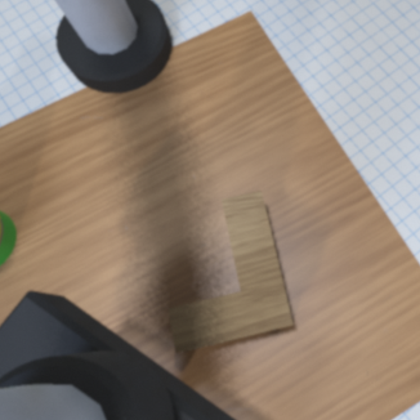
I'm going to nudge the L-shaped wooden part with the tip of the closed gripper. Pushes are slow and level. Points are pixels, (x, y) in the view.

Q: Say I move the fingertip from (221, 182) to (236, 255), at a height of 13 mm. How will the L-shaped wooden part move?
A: It slides along with almost no turn.
